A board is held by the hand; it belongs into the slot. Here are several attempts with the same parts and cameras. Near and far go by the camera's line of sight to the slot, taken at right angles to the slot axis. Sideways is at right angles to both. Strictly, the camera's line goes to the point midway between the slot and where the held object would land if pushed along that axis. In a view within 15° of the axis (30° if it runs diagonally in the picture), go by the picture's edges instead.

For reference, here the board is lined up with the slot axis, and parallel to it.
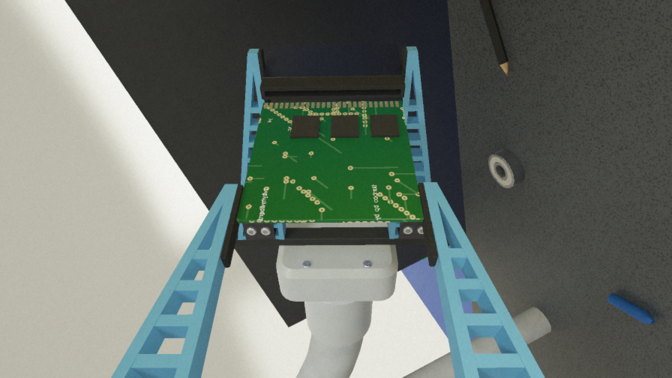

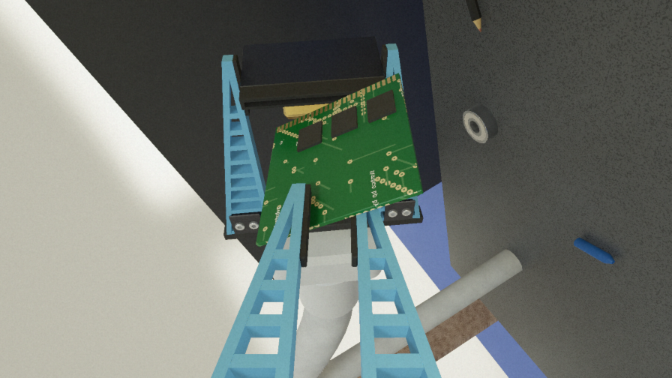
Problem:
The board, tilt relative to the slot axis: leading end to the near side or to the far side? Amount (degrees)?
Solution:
Far side, 8°

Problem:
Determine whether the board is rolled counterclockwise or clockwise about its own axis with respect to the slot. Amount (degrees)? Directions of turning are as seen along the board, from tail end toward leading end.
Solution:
Counterclockwise, 27°

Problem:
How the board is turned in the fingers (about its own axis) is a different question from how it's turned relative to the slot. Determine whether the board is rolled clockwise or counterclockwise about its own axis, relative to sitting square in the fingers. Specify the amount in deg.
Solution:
Counterclockwise, 27°
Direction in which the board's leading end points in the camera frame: [0.01, -0.74, 0.68]
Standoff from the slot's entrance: 2.9 mm

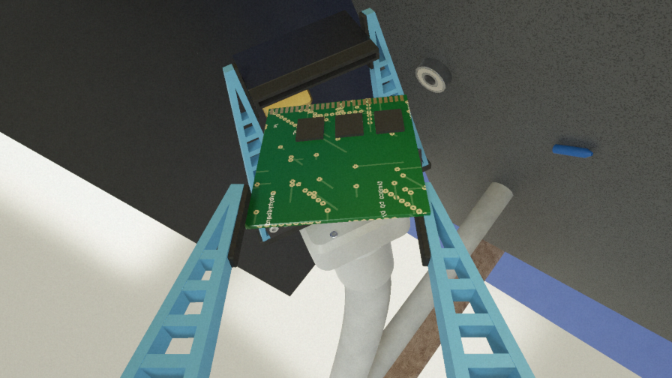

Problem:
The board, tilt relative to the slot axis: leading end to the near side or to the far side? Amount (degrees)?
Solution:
Far side, 16°

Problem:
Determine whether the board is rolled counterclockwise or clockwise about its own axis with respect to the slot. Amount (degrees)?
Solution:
Clockwise, 3°

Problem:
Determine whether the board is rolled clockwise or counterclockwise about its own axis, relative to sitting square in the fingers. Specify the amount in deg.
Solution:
Counterclockwise, 6°
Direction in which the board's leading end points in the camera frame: [0.01, -0.74, 0.68]
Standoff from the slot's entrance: 19.7 mm

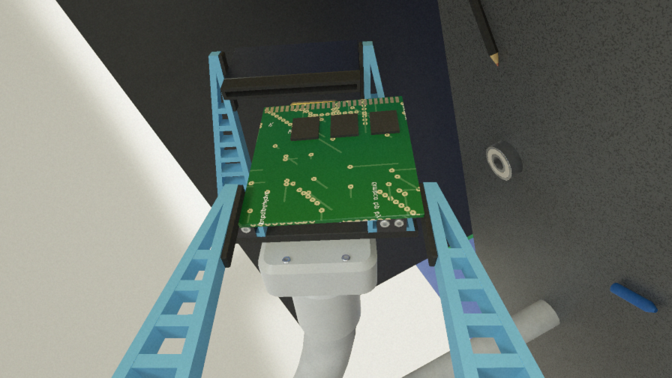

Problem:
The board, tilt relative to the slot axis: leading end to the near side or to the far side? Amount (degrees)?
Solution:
0°

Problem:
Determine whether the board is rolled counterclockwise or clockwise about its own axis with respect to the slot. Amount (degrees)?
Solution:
Counterclockwise, 2°

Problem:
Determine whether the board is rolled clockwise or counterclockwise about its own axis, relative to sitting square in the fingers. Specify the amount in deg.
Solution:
Counterclockwise, 5°
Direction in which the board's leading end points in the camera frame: [0.01, -0.74, 0.68]
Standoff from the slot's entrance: 11.2 mm

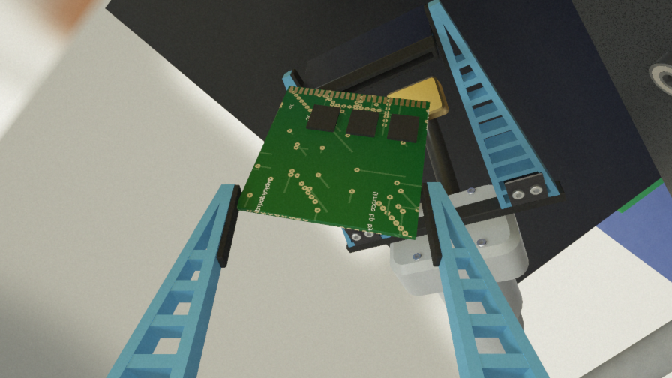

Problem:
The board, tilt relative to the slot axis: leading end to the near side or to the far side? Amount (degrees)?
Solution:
Near side, 4°

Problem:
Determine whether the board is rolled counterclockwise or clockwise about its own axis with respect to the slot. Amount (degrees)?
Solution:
Clockwise, 28°

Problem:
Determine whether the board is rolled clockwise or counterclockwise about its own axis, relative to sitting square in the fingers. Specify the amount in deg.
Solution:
Counterclockwise, 1°
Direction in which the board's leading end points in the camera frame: [0.21, -0.79, 0.58]
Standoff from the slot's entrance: 6.8 mm

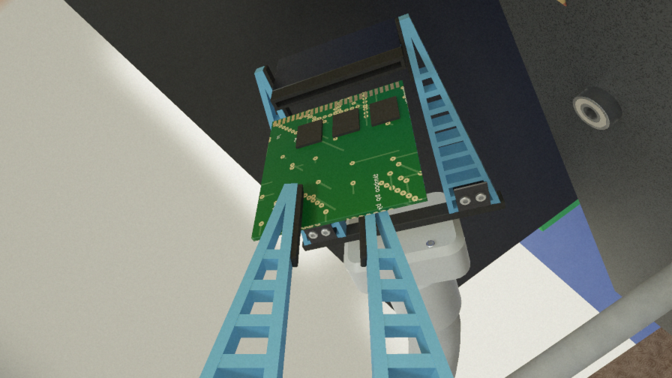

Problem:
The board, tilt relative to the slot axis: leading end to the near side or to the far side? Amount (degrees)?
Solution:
0°

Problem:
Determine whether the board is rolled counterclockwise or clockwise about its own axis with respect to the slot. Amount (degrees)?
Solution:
0°

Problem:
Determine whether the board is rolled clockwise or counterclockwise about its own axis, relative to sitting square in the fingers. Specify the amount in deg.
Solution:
Counterclockwise, 20°
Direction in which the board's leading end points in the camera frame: [0.00, -0.74, 0.68]
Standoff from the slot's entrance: 12.0 mm

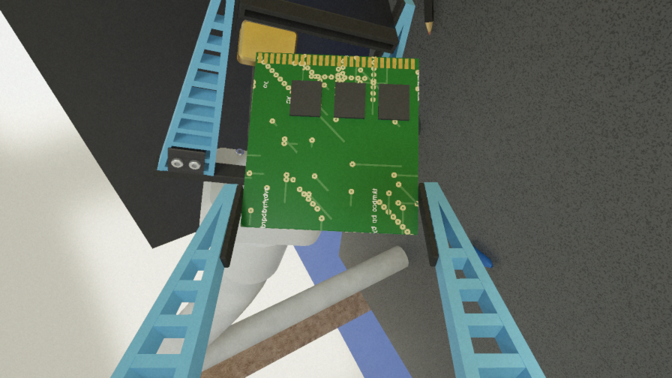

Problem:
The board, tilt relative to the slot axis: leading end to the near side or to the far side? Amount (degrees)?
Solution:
Near side, 20°

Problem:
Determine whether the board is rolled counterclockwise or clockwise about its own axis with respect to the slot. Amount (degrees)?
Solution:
Counterclockwise, 20°

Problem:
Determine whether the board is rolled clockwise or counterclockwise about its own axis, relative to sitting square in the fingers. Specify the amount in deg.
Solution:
Clockwise, 1°
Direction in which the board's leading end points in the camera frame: [0.05, -0.98, 0.19]
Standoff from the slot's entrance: 14.8 mm

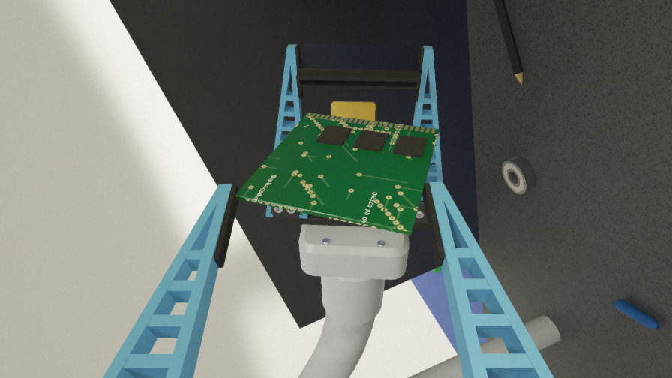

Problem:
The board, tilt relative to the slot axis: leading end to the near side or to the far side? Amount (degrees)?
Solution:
Far side, 8°

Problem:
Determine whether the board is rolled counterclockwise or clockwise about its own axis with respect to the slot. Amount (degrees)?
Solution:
Counterclockwise, 3°

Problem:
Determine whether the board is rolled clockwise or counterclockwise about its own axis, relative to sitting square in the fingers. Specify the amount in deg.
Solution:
Counterclockwise, 1°
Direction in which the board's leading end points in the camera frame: [0.33, -0.58, 0.74]
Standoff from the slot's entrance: 35.0 mm
